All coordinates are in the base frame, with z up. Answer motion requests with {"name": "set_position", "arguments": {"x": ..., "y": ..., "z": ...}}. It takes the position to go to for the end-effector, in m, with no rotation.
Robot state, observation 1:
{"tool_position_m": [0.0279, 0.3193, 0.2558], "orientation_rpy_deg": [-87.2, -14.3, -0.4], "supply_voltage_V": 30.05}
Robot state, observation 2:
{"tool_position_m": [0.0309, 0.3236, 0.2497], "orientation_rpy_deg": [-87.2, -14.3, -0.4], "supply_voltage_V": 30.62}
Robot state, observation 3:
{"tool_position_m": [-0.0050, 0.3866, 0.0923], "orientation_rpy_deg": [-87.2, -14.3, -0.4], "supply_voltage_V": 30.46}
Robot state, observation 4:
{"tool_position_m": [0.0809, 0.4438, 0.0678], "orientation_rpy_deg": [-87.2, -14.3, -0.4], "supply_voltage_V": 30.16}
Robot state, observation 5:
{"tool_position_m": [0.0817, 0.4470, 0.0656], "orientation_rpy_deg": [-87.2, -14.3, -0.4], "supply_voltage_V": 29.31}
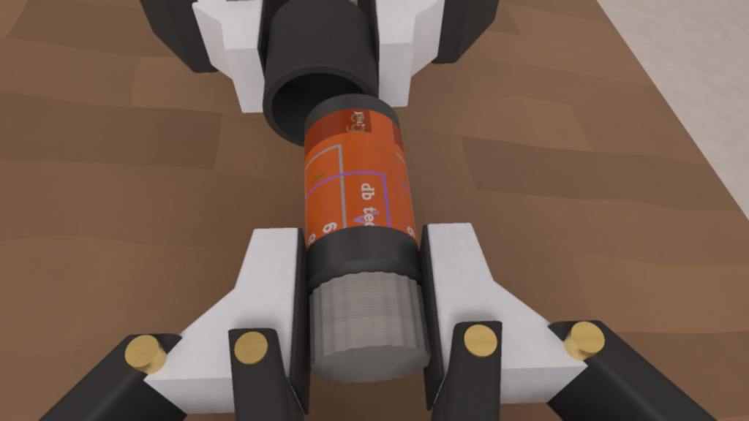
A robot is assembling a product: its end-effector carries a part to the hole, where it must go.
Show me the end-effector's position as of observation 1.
[0.0279, 0.3193, 0.2558]

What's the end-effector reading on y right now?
0.4470 m
